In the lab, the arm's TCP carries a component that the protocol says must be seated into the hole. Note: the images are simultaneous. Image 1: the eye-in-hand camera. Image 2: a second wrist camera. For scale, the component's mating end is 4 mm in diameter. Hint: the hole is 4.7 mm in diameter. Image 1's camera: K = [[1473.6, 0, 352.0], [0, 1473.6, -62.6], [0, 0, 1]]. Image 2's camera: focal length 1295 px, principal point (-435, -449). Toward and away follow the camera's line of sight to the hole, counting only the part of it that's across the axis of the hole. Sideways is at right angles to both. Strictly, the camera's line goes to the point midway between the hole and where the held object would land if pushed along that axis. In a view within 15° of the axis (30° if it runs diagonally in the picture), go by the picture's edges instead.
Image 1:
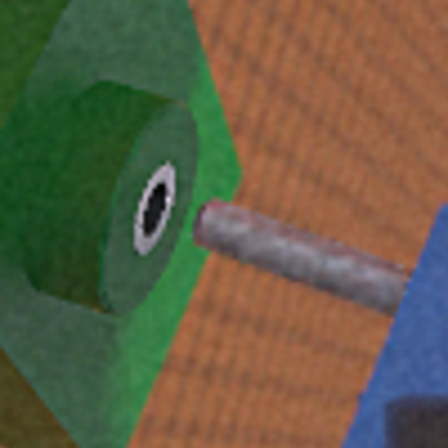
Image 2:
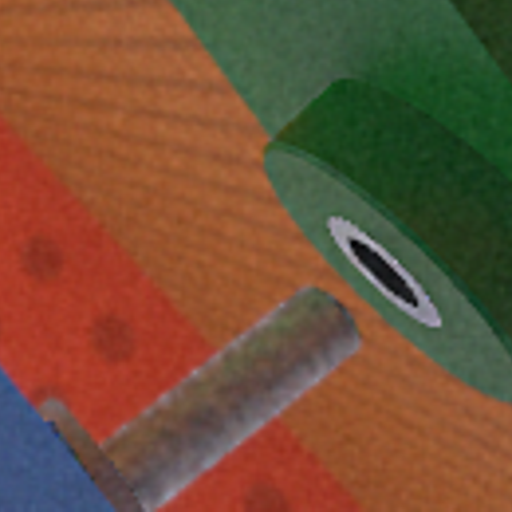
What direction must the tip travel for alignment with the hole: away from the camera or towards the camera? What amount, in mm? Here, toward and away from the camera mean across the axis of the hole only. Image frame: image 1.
0.0 mm
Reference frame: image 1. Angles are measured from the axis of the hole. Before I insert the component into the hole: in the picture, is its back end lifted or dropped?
Dropped
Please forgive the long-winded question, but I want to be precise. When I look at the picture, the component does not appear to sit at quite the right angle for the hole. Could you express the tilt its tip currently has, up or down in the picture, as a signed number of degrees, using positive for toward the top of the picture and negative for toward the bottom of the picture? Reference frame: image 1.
+3°
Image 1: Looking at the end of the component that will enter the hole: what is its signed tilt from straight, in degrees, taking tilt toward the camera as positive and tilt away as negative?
5°
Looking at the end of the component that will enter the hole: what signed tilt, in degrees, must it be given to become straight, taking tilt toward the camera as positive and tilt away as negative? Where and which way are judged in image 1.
-5°
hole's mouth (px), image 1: (154, 208)
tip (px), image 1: (198, 219)
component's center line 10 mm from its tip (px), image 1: (316, 262)
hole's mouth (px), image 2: (382, 270)
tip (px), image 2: (338, 311)
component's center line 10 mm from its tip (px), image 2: (215, 407)
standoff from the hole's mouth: 3.8 mm
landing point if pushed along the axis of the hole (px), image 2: (381, 270)
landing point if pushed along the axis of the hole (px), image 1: (155, 206)
